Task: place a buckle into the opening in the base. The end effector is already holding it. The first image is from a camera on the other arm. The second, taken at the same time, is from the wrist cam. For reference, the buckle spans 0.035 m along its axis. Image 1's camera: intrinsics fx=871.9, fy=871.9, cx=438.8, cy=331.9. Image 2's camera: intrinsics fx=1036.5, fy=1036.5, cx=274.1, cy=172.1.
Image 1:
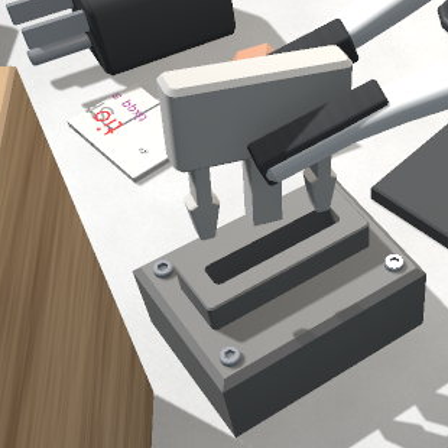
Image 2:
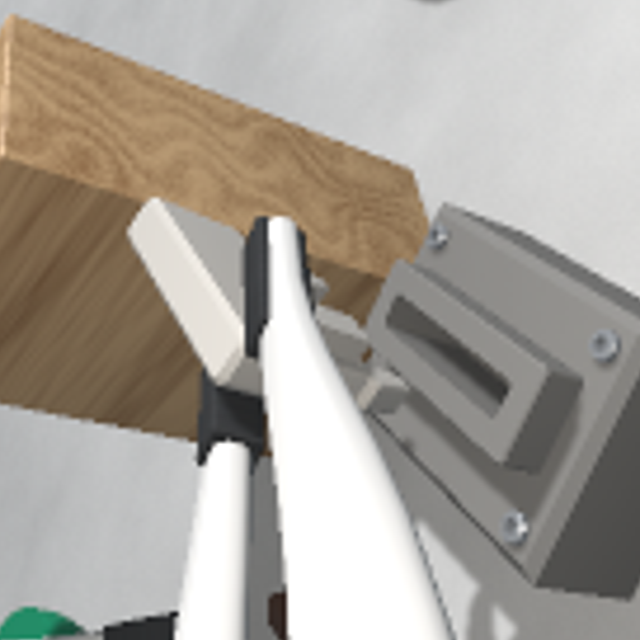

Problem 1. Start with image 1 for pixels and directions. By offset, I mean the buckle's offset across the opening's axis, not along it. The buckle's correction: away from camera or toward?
Away from the camera.

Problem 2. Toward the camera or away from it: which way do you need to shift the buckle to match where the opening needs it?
Away

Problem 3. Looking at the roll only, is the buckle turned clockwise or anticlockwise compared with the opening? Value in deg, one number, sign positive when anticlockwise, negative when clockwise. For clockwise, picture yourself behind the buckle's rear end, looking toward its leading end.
-9.9

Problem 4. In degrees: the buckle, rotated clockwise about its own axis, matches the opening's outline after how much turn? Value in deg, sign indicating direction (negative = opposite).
-9.9

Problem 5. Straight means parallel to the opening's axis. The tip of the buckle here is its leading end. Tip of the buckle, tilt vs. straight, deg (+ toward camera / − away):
8.7°

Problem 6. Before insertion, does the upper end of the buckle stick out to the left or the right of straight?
right

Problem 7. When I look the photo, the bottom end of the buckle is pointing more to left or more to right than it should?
left
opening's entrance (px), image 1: (274, 243)
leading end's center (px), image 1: (263, 217)
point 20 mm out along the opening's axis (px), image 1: (264, 180)
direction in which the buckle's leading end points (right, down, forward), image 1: [-0.11, 0.69, 0.72]
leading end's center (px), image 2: (354, 342)
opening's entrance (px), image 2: (441, 351)
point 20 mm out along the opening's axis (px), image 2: (340, 322)
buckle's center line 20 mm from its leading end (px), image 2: (259, 309)
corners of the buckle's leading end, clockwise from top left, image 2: (320, 277), (412, 390), (392, 416), (304, 301)
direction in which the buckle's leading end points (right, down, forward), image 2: [0.72, 0.33, 0.61]
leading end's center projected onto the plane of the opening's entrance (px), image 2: (422, 361)
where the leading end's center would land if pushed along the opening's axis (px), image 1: (270, 259)

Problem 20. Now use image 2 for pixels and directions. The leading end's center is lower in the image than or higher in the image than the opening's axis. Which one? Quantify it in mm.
lower, 2.4 mm
